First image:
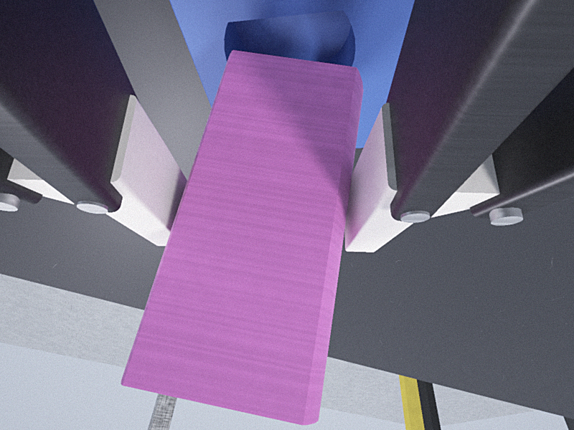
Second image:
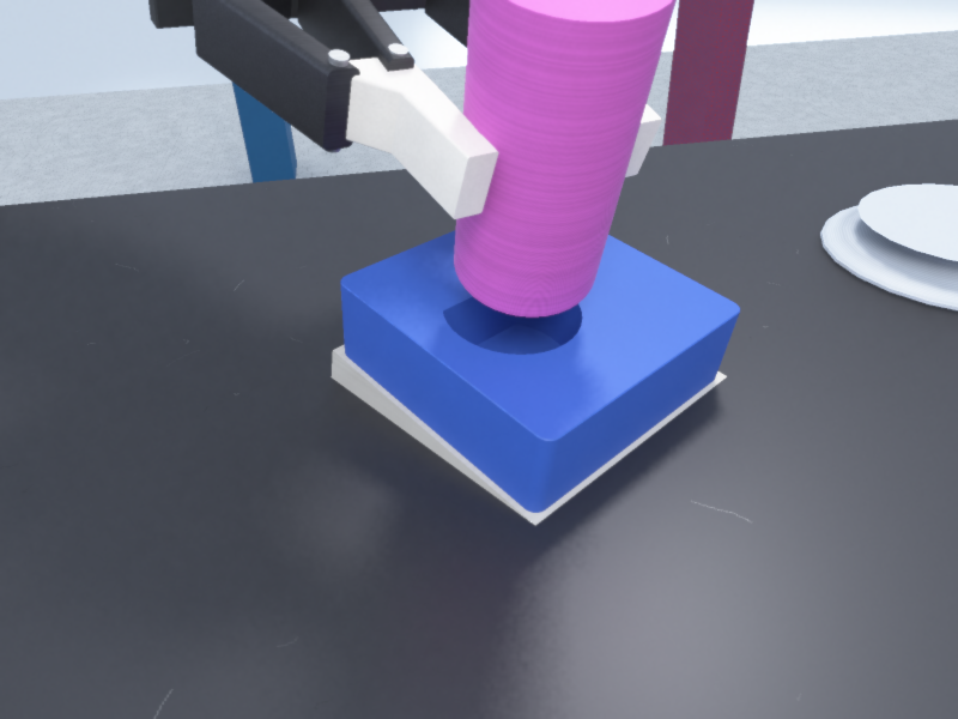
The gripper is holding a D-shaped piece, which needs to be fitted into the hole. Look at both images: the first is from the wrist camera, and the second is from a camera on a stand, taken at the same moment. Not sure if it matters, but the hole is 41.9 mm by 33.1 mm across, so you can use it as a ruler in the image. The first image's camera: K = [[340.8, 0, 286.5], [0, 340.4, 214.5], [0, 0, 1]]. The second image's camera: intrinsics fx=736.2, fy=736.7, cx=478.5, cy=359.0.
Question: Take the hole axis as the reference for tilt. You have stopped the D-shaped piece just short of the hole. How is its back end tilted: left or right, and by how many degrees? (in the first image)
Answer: Left, 7°
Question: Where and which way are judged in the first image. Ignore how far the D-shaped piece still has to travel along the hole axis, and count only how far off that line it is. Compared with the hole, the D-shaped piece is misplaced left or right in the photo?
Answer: Right
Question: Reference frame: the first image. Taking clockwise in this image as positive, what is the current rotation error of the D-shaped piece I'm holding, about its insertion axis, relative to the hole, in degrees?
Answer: +8°
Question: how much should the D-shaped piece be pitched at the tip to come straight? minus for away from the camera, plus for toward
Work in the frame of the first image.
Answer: -11°
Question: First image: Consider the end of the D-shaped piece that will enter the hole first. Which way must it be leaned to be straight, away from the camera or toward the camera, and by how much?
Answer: Away from the camera, 11°
